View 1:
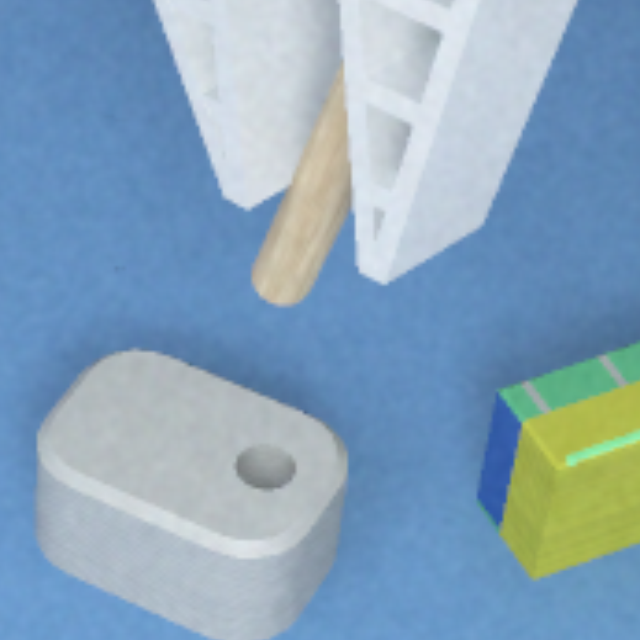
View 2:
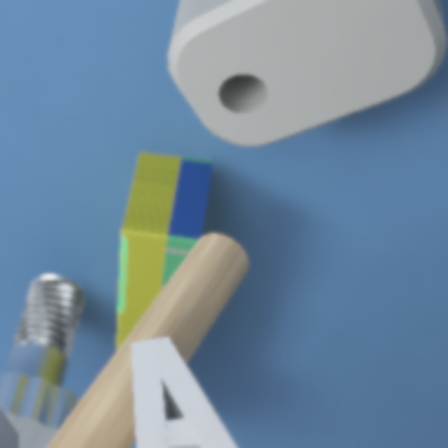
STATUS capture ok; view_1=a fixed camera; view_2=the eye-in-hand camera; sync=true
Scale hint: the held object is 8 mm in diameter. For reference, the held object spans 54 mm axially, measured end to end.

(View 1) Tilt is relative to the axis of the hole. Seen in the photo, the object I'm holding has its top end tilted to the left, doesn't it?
No
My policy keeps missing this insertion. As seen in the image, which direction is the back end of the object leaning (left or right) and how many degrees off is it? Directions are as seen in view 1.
Right, 8 degrees
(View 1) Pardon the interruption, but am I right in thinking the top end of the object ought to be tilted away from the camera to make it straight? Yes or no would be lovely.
Yes
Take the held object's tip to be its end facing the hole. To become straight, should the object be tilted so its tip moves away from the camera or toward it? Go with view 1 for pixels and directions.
It should be tilted so its tip moves toward the camera.
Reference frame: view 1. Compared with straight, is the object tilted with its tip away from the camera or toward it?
It's tilted with its tip away from the camera.
